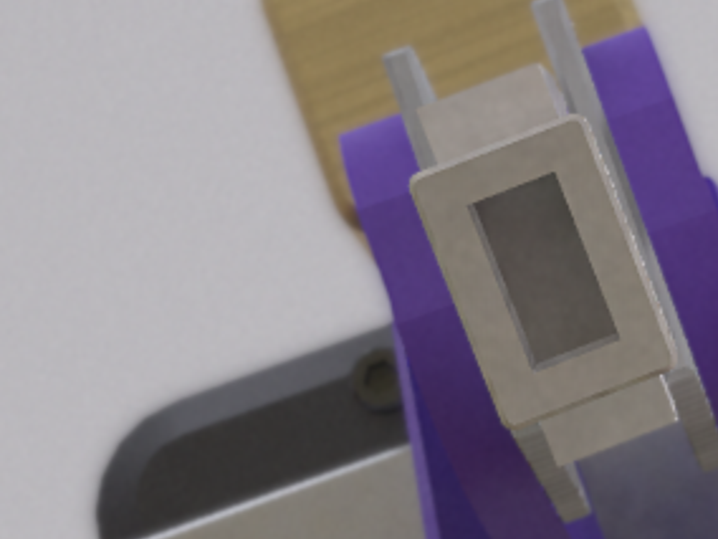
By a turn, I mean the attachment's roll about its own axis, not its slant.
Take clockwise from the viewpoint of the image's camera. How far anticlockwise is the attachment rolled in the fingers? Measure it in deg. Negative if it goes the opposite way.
1

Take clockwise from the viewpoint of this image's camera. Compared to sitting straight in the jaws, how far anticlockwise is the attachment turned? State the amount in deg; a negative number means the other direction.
1
